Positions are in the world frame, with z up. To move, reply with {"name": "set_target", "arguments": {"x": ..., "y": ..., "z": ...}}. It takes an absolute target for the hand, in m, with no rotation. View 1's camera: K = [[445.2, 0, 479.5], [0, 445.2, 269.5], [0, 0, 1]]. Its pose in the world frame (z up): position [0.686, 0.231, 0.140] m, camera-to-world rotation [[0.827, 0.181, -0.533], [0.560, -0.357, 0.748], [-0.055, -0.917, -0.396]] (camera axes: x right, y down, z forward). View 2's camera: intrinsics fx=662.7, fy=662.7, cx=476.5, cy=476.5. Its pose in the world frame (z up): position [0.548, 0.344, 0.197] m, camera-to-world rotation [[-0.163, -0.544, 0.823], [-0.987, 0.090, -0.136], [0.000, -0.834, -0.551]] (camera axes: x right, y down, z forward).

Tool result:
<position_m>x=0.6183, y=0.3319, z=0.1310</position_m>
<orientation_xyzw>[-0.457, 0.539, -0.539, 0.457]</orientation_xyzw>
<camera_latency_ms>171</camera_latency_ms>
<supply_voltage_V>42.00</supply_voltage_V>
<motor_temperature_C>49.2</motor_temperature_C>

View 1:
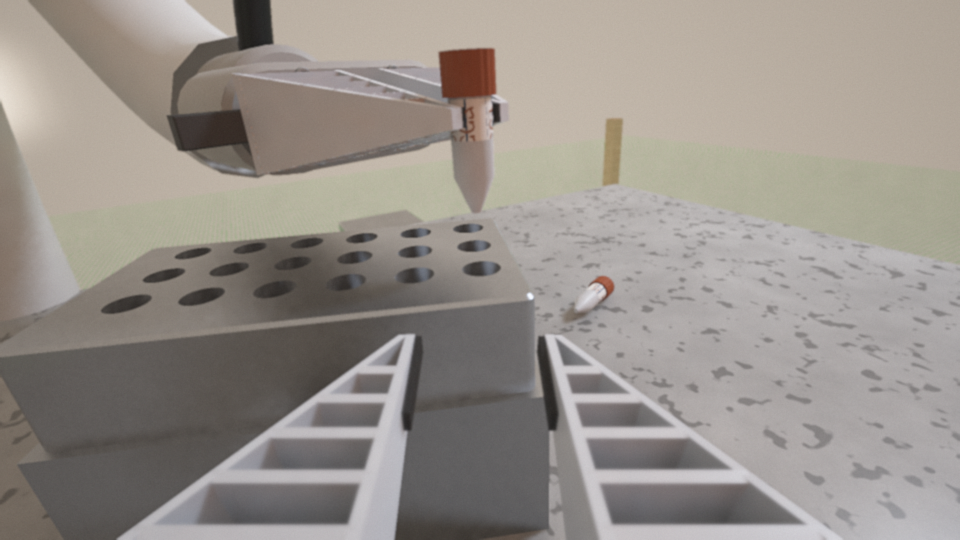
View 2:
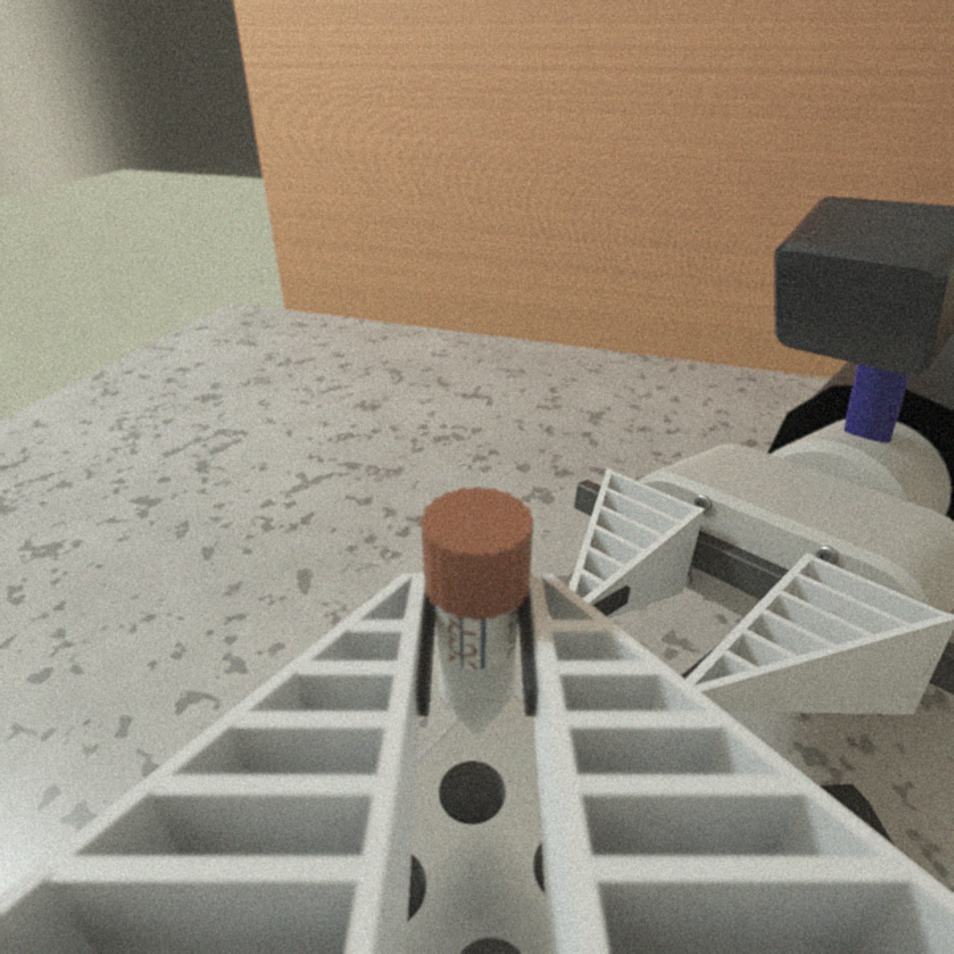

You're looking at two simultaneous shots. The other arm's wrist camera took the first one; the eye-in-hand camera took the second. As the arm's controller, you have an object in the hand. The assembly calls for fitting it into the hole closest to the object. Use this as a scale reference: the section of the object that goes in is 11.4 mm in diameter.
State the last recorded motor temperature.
49.2 C
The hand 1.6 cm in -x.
{"name": "set_target", "arguments": {"x": 0.6023, "y": 0.3319, "z": 0.1310}}
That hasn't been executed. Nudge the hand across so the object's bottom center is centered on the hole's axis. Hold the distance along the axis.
{"name": "set_target", "arguments": {"x": 0.6184, "y": 0.3327, "z": 0.1310}}
